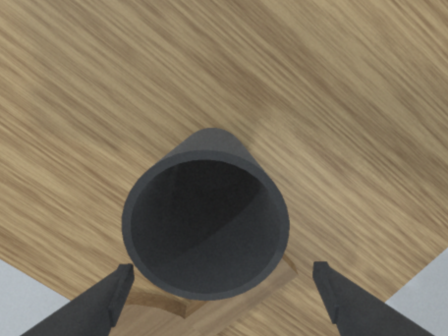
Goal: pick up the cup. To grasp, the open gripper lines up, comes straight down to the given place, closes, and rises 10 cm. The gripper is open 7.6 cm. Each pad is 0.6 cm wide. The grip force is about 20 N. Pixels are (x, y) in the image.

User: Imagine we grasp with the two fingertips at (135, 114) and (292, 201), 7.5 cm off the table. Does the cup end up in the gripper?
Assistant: No.
